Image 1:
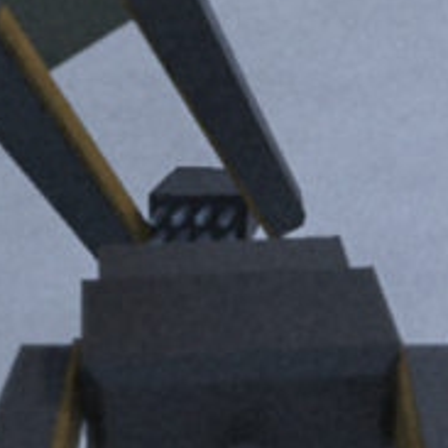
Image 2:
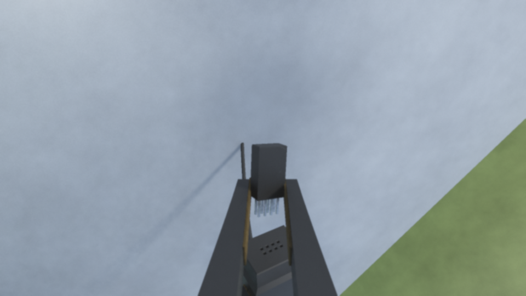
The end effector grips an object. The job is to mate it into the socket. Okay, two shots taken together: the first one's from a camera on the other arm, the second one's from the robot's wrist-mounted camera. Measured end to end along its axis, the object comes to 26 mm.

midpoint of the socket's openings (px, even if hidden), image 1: [219, 319]
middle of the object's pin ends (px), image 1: [187, 233]
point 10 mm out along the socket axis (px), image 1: [211, 270]
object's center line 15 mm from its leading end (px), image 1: [208, 207]
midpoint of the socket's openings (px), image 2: [271, 247]
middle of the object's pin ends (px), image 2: [266, 214]
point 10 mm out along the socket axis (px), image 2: [271, 228]
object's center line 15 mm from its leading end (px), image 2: [268, 174]
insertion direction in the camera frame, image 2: [0.03, 0.87, 0.50]
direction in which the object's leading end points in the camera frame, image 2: [-0.04, 0.98, 0.18]
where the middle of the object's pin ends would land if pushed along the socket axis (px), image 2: [267, 249]
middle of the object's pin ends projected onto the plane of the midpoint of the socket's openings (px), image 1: [200, 320]

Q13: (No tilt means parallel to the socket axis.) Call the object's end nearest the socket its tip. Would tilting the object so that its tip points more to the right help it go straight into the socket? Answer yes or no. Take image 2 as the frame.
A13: yes

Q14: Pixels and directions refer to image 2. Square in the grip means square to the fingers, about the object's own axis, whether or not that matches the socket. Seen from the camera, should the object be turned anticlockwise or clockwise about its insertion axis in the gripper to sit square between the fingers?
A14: Clockwise

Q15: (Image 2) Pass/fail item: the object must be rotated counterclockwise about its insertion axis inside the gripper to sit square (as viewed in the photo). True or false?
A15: False

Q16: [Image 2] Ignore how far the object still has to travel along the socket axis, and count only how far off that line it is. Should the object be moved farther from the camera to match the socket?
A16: Yes

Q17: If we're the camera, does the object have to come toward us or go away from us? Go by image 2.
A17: away from us

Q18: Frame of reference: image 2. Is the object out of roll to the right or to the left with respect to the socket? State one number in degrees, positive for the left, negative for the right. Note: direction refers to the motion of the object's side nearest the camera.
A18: 1

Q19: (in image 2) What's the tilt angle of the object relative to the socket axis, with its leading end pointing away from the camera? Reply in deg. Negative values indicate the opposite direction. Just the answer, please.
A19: -20

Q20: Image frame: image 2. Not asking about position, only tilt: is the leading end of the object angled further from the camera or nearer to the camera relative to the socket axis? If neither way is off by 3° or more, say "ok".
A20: nearer
